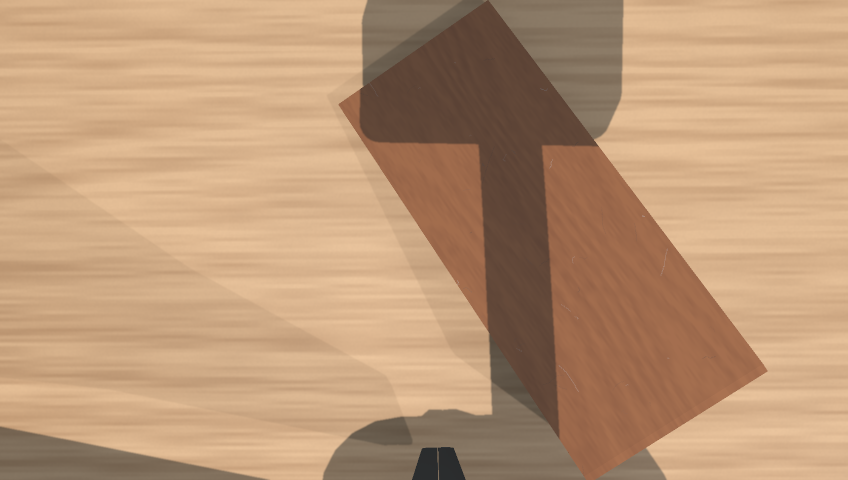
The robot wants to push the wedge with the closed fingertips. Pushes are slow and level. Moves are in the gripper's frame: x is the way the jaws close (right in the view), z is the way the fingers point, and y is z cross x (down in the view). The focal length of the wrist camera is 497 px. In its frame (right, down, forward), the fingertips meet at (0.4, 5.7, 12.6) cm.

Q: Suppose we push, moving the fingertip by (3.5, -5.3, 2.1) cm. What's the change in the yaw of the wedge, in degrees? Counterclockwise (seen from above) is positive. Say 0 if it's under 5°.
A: 0
